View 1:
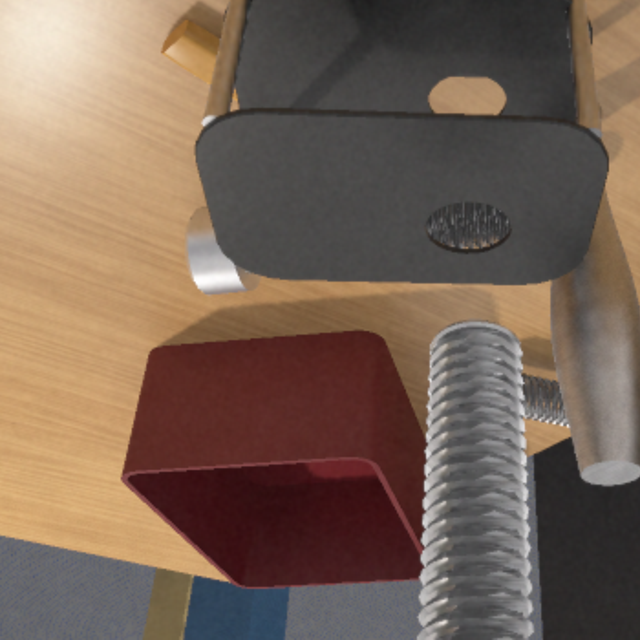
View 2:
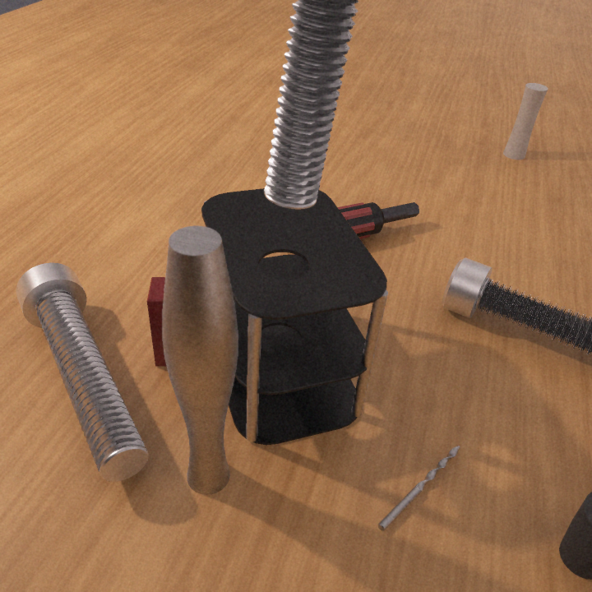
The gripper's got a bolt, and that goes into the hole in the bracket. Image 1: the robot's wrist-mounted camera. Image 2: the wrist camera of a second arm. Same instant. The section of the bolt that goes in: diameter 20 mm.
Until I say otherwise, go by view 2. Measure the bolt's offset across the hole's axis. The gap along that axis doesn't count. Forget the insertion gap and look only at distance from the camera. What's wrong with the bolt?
Too close to the camera.
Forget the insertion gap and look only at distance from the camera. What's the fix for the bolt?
Move it away from the camera.
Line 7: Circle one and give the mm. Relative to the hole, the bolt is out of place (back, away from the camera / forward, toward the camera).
Forward, toward the camera, 1 mm
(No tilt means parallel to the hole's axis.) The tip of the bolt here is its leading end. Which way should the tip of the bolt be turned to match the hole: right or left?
Right
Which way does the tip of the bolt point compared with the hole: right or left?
Left
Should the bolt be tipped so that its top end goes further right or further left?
left
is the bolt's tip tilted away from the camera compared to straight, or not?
no
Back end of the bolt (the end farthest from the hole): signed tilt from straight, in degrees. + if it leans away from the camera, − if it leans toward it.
3°
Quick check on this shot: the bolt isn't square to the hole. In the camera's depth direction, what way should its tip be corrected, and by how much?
Away from the camera, 3°
